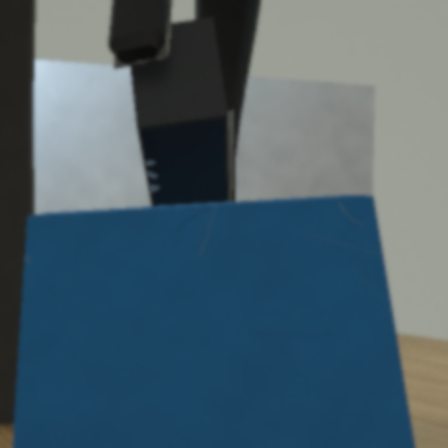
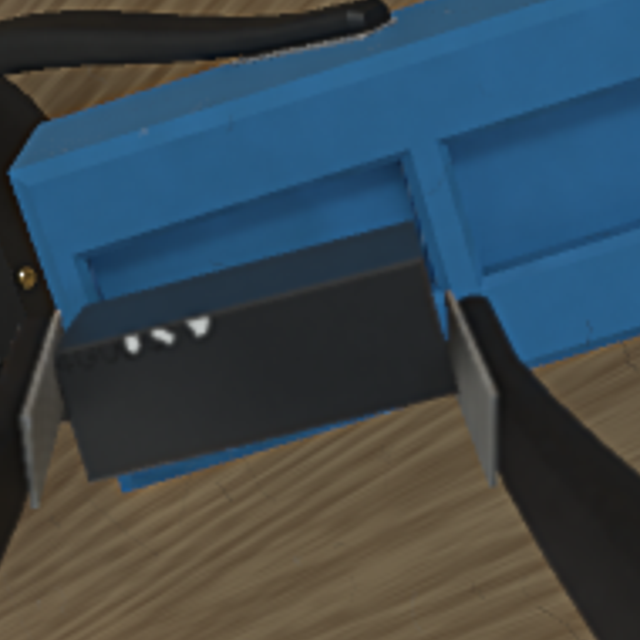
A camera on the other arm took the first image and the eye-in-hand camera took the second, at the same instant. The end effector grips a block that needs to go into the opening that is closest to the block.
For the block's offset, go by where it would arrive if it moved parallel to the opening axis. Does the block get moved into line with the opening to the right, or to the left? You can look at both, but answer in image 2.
right
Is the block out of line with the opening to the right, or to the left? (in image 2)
left
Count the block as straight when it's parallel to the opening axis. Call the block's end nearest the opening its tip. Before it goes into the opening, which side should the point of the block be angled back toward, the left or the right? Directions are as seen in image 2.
It should be angled back toward the left.
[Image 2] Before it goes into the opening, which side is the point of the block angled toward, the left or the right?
It's angled toward the right.
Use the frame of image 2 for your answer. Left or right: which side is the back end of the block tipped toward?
Left
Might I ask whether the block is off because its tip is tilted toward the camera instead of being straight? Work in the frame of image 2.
No
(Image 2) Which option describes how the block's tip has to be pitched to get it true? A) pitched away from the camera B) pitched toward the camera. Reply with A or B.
B
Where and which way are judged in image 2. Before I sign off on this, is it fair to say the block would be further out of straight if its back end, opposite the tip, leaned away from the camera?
No
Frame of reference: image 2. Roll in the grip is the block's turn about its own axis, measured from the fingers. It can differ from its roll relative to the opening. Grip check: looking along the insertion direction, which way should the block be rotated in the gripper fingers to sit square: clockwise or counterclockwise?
Clockwise
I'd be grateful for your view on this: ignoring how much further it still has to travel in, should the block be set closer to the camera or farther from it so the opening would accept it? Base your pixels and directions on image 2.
farther
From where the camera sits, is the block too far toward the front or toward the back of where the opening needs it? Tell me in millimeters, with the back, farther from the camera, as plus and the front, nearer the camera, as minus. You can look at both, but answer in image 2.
-1 mm
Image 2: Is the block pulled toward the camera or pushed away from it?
pulled
